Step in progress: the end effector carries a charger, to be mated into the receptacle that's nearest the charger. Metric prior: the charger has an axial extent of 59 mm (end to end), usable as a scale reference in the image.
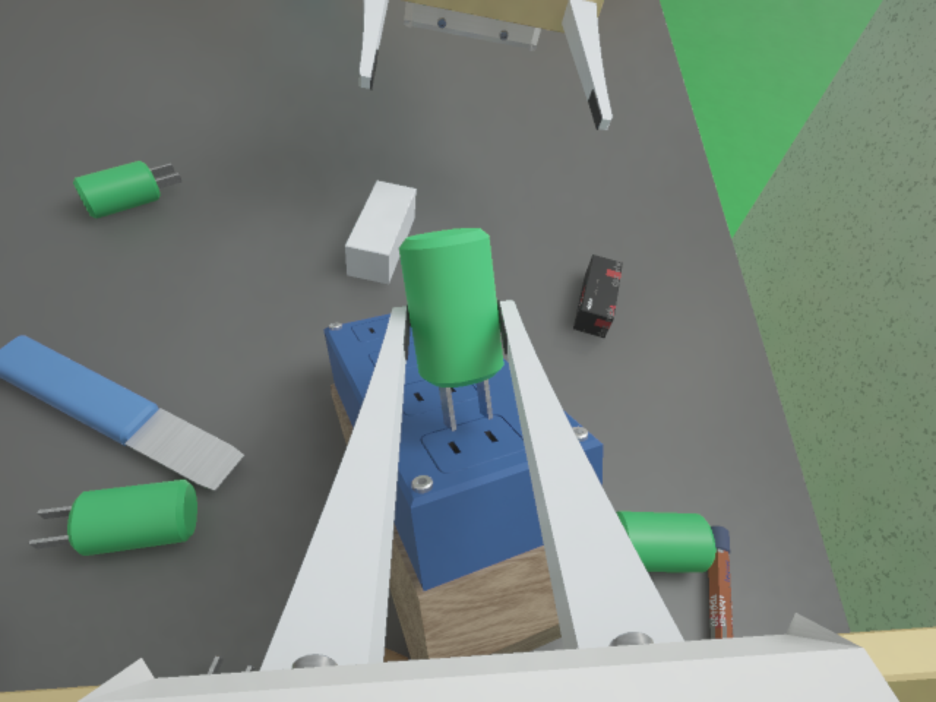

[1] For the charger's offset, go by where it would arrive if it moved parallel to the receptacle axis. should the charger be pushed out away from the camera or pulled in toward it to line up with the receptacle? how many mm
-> pulled in toward the camera, 2.0 mm
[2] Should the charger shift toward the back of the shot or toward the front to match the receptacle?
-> Toward the front
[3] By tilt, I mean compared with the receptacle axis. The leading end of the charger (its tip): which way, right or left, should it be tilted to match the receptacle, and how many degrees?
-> Left, 2°
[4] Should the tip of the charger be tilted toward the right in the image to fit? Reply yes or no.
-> no
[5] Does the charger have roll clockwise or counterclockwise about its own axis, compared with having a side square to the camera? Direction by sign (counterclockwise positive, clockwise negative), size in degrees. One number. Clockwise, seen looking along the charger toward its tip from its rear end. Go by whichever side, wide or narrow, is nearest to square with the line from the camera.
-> 22
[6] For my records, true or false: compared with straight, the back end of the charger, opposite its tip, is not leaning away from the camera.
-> False
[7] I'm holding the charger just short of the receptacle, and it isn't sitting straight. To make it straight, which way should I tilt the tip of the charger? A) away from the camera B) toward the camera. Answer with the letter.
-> A
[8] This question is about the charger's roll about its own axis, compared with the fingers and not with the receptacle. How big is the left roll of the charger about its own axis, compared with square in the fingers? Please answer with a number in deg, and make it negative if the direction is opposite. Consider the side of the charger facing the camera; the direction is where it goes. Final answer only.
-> -23
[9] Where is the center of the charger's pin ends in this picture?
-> [468, 422]
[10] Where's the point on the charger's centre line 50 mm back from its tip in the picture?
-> [447, 265]
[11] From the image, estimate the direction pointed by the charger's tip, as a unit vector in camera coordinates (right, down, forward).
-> [0.13, 0.95, 0.29]
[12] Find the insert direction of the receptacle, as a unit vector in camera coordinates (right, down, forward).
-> [0.08, 0.90, 0.42]
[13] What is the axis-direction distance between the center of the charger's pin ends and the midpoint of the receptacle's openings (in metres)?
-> 0.0061 m
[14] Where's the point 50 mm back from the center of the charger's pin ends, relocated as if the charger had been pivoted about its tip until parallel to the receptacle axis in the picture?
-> [454, 269]
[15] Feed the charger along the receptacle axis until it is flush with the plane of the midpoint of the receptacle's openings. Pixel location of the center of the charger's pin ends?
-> [470, 438]
